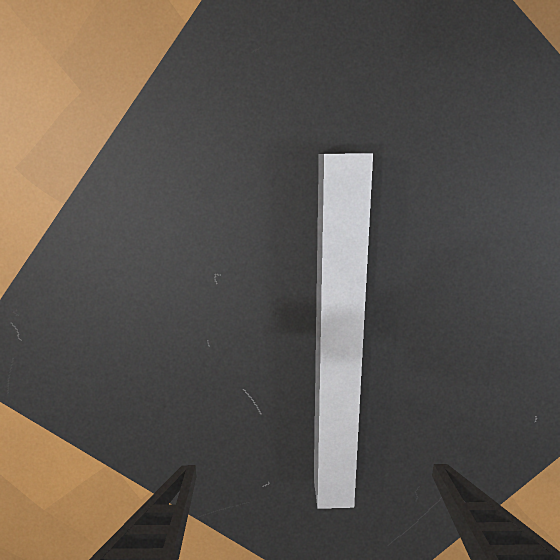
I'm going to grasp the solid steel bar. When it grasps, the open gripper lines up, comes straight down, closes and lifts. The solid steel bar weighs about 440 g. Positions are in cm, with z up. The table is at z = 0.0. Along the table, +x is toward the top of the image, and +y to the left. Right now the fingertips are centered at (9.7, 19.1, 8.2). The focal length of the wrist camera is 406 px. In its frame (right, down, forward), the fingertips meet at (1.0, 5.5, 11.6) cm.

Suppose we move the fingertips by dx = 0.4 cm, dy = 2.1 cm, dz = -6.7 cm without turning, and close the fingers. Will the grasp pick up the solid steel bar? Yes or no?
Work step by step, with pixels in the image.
Open fingertips: (174, 348) and (329, 348)
Their height above the table: 1.4 cm
Way in: a finger hits the solid steel bar at (330, 348).
Answer: No
